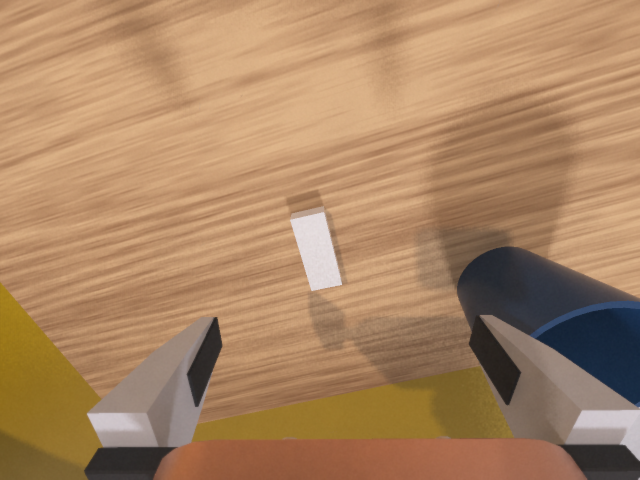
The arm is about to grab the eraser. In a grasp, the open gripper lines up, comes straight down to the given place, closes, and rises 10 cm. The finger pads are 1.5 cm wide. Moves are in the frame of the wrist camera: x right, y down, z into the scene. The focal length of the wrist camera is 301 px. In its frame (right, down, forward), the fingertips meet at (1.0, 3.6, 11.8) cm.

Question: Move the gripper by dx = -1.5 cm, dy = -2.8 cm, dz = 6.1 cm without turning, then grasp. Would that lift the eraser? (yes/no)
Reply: no

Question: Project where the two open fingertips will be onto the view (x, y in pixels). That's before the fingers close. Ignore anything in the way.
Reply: (229, 253) and (395, 252)

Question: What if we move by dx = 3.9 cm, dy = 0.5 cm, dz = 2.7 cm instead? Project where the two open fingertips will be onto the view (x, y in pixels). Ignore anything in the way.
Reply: (320, 325) and (524, 323)

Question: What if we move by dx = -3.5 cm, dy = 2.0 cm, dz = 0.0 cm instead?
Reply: (132, 381) and (384, 380)

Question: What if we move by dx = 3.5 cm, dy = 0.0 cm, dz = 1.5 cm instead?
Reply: (309, 321) and (532, 319)

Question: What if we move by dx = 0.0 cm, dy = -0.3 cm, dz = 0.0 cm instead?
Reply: (221, 322) and (473, 321)

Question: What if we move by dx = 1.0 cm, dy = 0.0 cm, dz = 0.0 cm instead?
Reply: (244, 331) and (496, 329)

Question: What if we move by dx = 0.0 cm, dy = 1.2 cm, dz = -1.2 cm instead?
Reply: (208, 375) and (489, 373)

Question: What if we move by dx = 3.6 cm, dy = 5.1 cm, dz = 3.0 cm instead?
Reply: (313, 415) and (513, 413)

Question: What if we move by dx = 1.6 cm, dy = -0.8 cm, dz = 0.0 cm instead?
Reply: (260, 311) and (512, 309)
